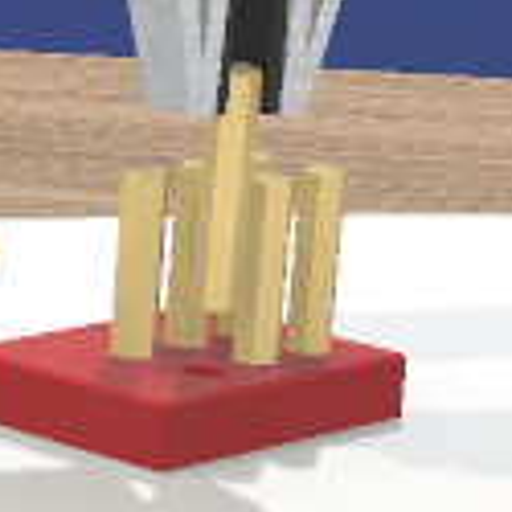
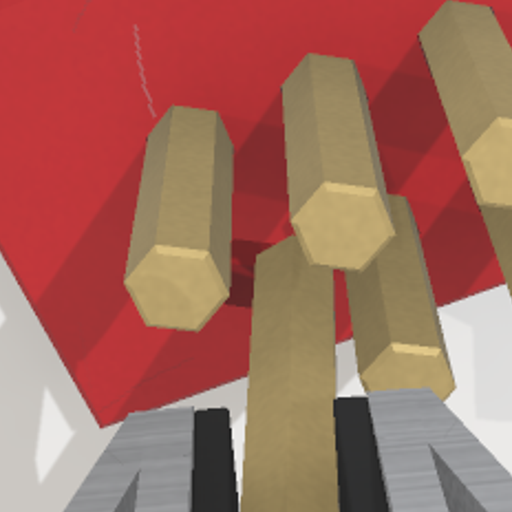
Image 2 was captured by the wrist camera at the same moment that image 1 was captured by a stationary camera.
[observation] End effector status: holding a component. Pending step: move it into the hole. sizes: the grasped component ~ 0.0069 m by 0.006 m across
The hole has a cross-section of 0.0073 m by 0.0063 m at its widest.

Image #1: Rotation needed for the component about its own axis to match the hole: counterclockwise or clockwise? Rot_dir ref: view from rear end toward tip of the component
counterclockwise

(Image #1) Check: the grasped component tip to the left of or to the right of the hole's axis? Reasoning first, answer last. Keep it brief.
Tip at [214, 307], hole at [201, 371]
Gap along the axis ≈ 8.0 mm
Pushed straight in, it lands at [209, 362]
Its miss has a component of 7.2 px right
Scale that way ≈ 7.25 px/mm
Offset = 7.2 / 7.25 = 1.0 mm
=> right

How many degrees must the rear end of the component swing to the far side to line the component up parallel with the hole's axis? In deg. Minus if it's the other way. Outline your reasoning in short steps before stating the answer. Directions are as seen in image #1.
If it were straight, the component would be seen about 77° from end-on
It's seen about 72° from end-on
Its rear end leans 77 - 72 = 5° to the near side, so its tip points to the far side
=> +5

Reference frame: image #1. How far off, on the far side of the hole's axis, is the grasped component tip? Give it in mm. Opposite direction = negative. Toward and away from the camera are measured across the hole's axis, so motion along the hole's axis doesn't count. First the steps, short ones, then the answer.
Image #1: tip at [214, 307], hole at [201, 371]
Image #2: tip at [295, 270], hole at [250, 274]
Let g be the gap along the axis, d the offset away from image #1's camera, and s the offset to the right in image #1
s ≈ 1.0 mm
In image #1 it looks 9.1 mm out along the axis: 0.97 g + 0.24 d = 9.1
In image #2 it looks -0.4 mm out along the axis: 0.44 g - 0.79 d + 0.43 s = -0.4
Solving: g = 8.0 mm, d = 5.5 mm
=> +5.5

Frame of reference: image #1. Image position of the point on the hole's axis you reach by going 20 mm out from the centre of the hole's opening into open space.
[213, 230]

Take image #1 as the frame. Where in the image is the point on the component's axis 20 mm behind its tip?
[227, 170]

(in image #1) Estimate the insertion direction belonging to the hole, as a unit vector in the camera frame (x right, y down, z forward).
[-0.03, 0.96, 0.27]

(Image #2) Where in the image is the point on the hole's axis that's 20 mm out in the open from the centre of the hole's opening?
[251, 395]

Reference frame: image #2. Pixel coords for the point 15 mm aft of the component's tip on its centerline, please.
[293, 379]

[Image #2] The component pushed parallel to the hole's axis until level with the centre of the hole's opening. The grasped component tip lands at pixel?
[292, 228]
